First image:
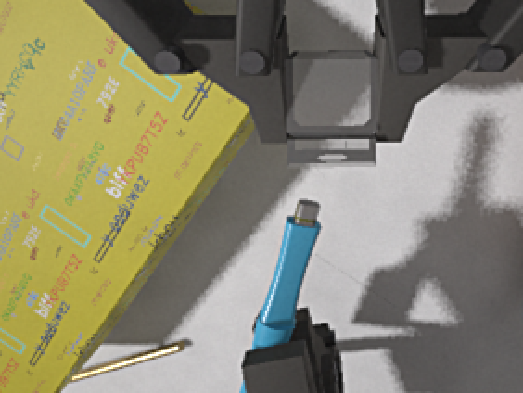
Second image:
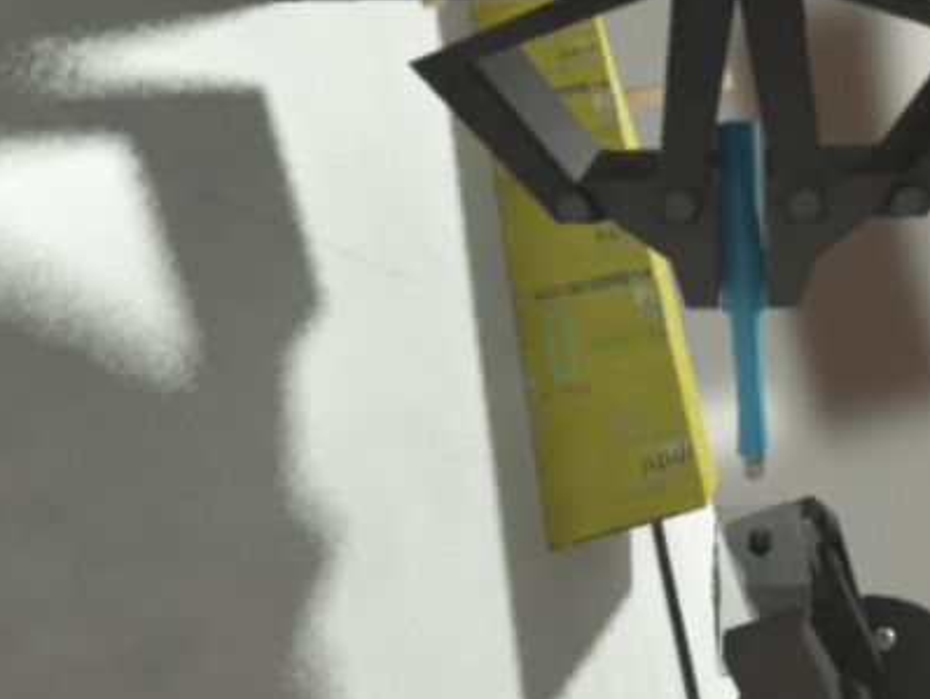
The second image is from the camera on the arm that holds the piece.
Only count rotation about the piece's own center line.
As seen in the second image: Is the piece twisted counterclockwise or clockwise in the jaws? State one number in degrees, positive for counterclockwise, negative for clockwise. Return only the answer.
-13
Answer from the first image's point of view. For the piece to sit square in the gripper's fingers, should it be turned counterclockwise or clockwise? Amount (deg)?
13 deg clockwise
